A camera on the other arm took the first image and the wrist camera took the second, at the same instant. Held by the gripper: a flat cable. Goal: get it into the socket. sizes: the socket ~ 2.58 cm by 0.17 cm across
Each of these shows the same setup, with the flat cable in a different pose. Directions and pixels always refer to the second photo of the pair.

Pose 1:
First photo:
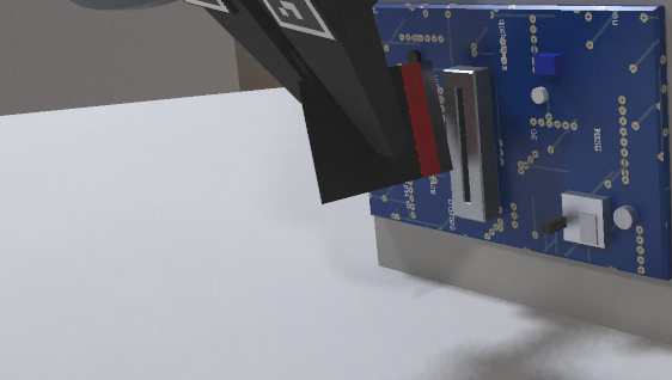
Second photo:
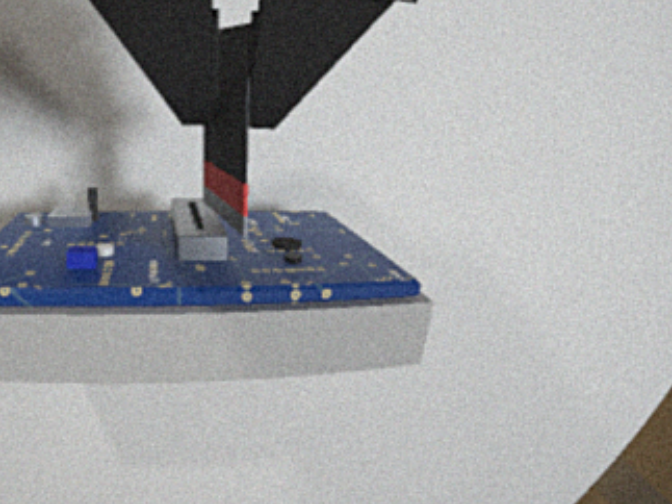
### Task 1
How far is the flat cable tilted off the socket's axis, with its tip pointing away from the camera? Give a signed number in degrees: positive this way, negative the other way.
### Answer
4

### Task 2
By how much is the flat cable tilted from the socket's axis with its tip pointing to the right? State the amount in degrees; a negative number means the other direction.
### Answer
1

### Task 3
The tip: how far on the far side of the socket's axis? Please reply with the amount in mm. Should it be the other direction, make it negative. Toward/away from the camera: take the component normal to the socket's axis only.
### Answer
-6.1
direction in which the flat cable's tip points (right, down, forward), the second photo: [0.00, 0.94, 0.35]

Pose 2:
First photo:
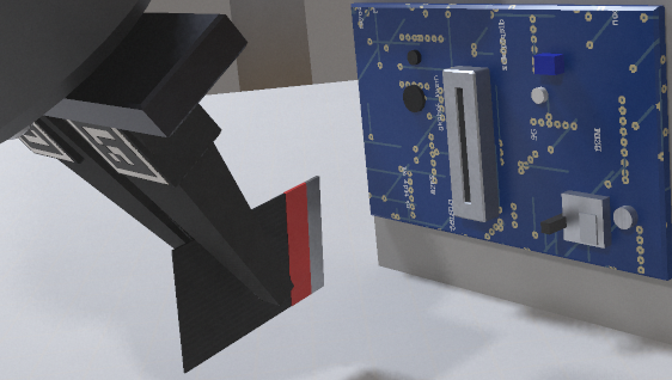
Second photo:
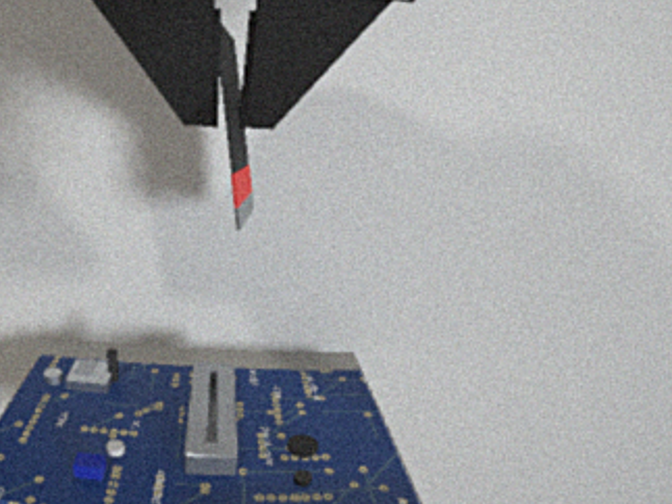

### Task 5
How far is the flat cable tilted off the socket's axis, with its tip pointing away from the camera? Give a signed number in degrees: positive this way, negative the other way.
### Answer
-5

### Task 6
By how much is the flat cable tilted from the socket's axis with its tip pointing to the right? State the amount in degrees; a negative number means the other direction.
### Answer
9

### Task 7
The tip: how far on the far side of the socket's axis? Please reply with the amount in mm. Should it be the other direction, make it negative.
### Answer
10.1
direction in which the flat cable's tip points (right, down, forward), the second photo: [0.11, 0.97, 0.20]

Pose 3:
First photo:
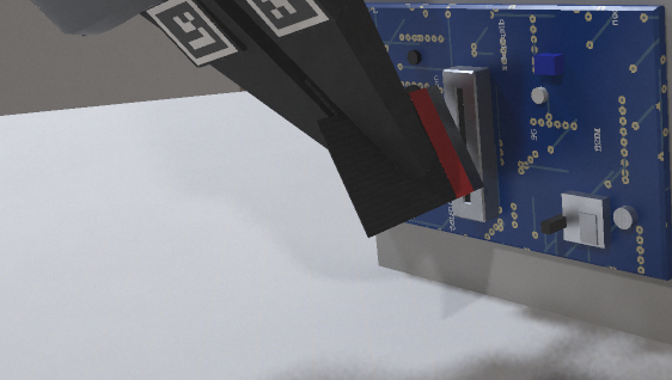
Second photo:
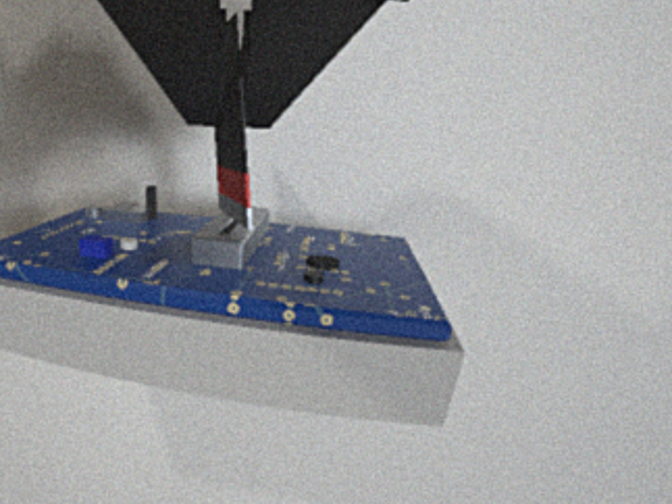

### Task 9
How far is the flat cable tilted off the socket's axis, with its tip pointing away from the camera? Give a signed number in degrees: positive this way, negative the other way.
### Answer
-1

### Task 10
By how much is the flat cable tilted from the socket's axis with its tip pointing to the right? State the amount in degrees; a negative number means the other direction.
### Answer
7

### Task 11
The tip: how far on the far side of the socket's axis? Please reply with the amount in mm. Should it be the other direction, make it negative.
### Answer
-2.5
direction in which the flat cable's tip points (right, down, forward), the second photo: [0.07, 0.97, 0.23]

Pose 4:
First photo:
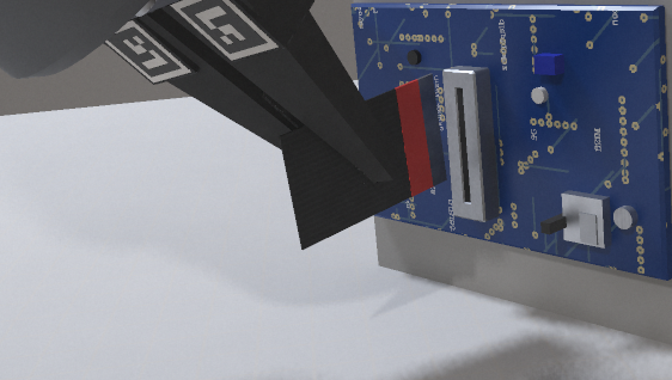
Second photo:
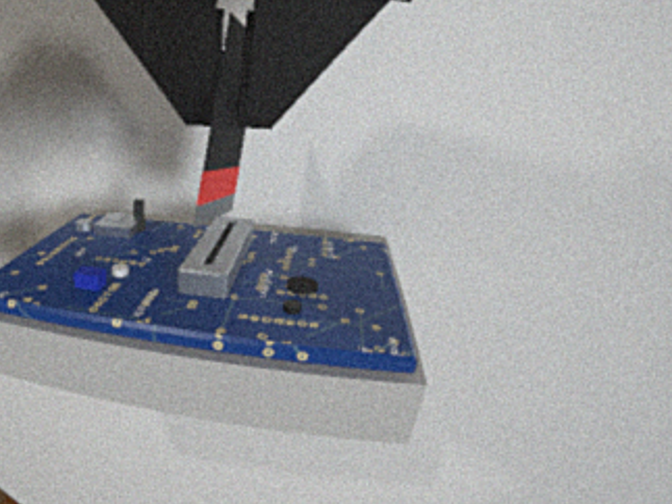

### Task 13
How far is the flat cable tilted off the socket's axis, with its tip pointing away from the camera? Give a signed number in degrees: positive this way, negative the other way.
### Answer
-7

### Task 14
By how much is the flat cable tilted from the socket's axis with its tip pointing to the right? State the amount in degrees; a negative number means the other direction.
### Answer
-8

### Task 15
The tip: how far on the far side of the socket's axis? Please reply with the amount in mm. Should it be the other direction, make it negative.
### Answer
-5.6
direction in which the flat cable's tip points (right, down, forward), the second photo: [-0.16, 0.96, 0.24]

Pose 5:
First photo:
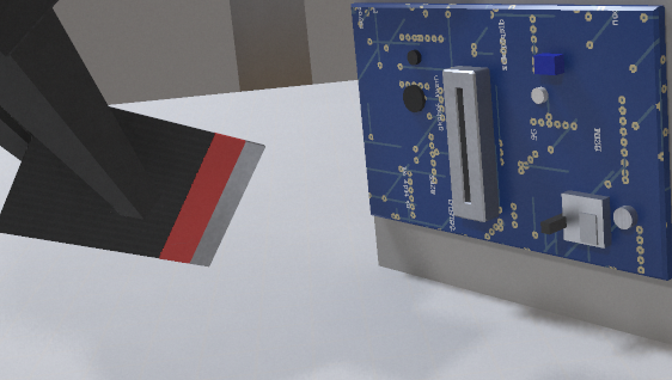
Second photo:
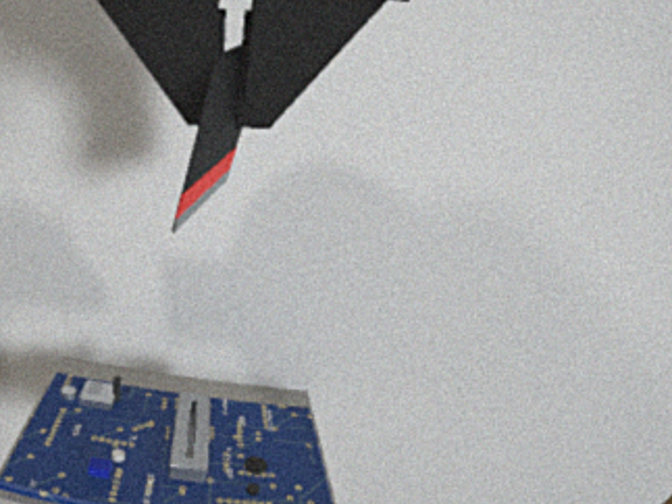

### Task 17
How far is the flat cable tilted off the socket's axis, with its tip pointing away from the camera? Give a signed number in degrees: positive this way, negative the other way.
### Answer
24

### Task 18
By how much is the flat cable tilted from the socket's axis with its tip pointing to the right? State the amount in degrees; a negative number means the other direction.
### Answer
-7

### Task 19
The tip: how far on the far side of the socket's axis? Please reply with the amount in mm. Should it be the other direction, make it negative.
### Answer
-4.1
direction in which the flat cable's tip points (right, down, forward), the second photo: [-0.24, 0.72, 0.65]

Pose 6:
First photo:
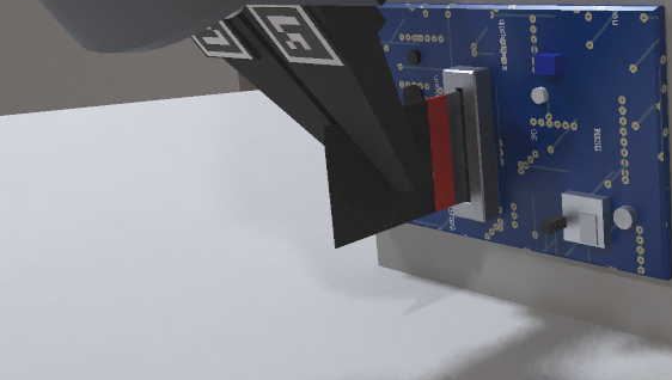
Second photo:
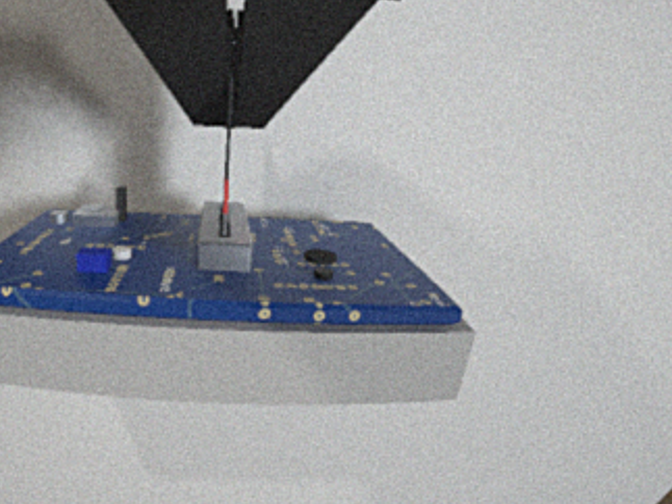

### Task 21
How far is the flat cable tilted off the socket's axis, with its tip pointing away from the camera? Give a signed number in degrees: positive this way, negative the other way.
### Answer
0

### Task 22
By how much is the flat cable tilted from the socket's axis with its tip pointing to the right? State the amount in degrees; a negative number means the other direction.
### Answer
0

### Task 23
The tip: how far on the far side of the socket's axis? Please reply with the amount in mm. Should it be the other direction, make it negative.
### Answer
0.0
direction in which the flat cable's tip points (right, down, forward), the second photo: [-0.04, 0.96, 0.29]
